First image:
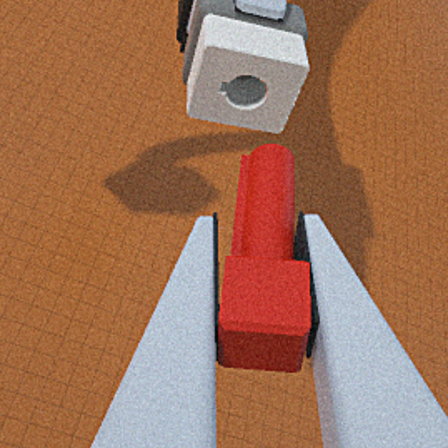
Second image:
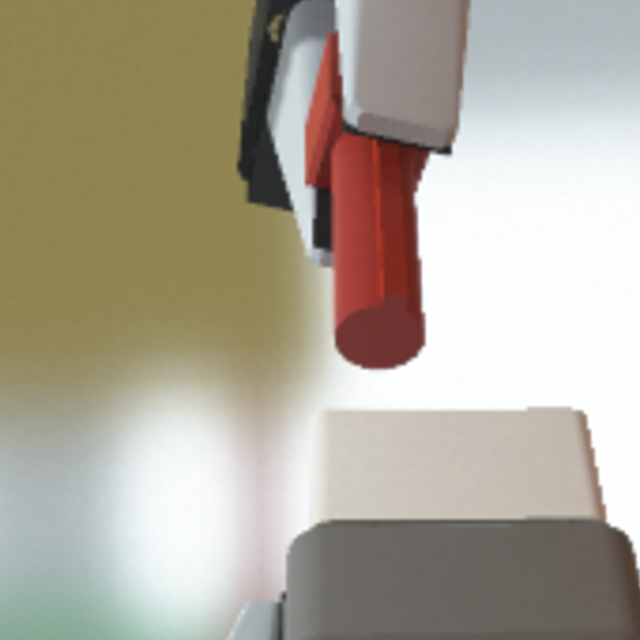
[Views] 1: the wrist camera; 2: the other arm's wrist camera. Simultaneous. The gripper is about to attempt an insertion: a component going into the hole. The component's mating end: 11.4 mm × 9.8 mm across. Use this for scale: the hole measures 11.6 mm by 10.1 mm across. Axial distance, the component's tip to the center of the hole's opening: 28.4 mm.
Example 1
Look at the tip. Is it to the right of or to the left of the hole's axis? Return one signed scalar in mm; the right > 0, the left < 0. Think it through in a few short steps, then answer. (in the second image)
Tip at (380, 339), hole at (443, 514)
Gap along the axis ≈ 28.4 mm
Pushed straight in, it lands at (387, 535)
Its miss has a component of 57.2 px to the left
Scale that way ≈ 11.04 px/mm
Offset = 57.2 / 11.04 = 5.2 mm
Answer: -5.2
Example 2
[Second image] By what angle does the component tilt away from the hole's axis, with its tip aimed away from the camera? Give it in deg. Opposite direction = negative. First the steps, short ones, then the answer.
Tip at (380, 339)
30 mm back along its center line: (372, 158)
If it were straight, that would be at (374, 184)
The difference has a component of 27.4 px nearer to the camera
At about 7.3 px/mm, that's 27.4 / 7.3 = 3.8 mm
Its tail end leans asin(3.8 / 30) = 7° that way, so its tip points further from the camera
Answer: 7
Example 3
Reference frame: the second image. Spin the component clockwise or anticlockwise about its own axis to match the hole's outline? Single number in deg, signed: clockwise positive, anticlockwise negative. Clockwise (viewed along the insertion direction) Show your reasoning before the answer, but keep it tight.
Across its tip, its midline runs from (335, 331) to (423, 346)
Matched to the hole, that would run from (334, 339) to (425, 338)
So it's rolled about 14° anticlockwise
Answer: 14
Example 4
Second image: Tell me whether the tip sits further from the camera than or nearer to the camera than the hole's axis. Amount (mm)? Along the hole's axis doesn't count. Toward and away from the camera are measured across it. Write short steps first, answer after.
The second image: tip at (380, 339), hole at (443, 514)
The first image: tip at (271, 161), hole at (246, 92)
Let g be the gap along the axis, d the offset away from the second image's camera, and s the offset to the right in the second image
s ≈ -5.2 mm
In the second image it looks 19.1 mm out along the axis: 0.73 g - 0.68 d - 0.02 s = 19.1
In the first image it looks 4.3 mm across the axis (right is positive): 0.92 d - 0.4 s = 4.3
Solving: g = 28.3 mm, d = 2.4 mm
Answer: further, 2.4 mm
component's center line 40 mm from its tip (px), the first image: (262, 329)
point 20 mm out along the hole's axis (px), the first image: (250, 148)
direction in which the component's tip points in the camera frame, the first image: [0.06, -0.71, 0.71]
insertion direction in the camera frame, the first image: [-0.06, -0.74, 0.67]
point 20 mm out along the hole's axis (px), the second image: (432, 370)
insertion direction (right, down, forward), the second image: [0.04, 0.73, -0.68]
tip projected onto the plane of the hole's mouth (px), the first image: (262, 79)
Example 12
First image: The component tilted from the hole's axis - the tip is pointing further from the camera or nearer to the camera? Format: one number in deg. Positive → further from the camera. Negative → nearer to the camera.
3
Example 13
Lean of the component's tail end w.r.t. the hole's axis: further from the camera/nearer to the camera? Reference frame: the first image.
nearer
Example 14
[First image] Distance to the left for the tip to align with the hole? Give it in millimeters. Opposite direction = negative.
4.4
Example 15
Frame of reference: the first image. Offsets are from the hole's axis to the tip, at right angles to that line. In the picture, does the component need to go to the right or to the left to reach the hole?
It needs to go to the left.
